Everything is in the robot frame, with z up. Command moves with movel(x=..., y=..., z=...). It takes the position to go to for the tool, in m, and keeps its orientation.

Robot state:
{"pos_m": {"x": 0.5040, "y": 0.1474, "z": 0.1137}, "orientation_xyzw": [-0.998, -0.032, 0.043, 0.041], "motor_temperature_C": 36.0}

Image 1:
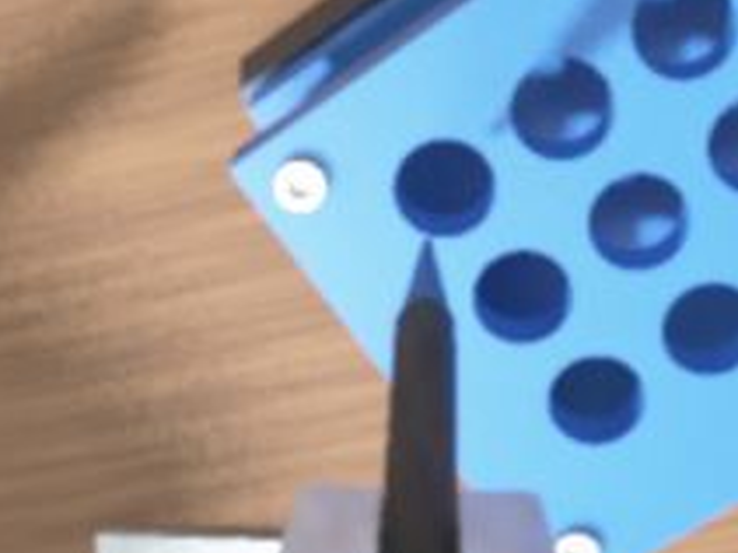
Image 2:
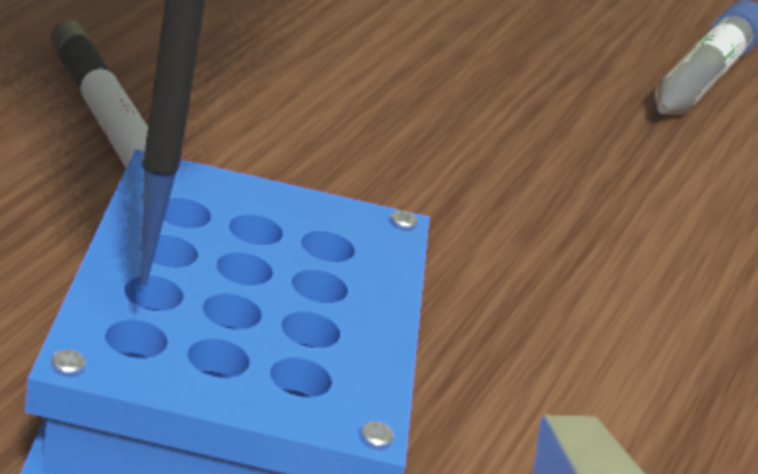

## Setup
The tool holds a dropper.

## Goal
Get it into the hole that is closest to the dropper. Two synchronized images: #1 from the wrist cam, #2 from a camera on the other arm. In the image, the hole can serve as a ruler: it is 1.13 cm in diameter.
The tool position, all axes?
{"x": 0.5040, "y": 0.1474, "z": 0.1137}
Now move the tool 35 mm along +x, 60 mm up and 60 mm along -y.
movel(x=0.5390, y=0.0874, z=0.1737)
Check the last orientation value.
[-0.998, -0.032, 0.043, 0.041]
